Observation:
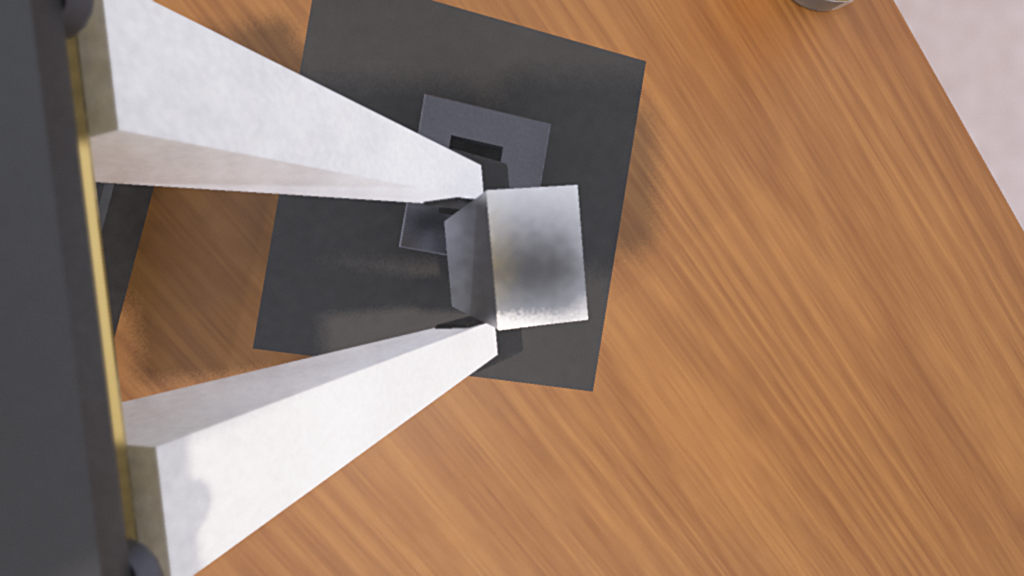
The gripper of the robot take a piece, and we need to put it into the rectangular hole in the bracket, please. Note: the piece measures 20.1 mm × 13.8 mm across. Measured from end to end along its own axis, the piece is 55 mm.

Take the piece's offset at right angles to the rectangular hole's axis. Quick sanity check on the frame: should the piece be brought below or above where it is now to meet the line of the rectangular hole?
Above

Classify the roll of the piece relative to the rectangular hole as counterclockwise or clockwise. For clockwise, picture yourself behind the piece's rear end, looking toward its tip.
counterclockwise

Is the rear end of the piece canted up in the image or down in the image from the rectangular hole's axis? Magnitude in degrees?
0°

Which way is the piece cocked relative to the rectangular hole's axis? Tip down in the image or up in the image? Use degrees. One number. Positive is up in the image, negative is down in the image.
0

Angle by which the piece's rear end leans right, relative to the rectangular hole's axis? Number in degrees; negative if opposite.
-1

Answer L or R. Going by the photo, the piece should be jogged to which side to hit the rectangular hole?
R

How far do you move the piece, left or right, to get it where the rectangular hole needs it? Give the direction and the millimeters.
1.2 mm right

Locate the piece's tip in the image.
(476, 261)

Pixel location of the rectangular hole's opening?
(471, 179)

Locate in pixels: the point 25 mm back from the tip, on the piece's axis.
(497, 259)

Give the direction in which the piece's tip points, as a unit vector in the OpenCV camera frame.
[-0.22, -0.03, 0.97]

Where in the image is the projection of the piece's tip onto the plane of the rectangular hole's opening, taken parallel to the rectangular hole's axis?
(466, 262)
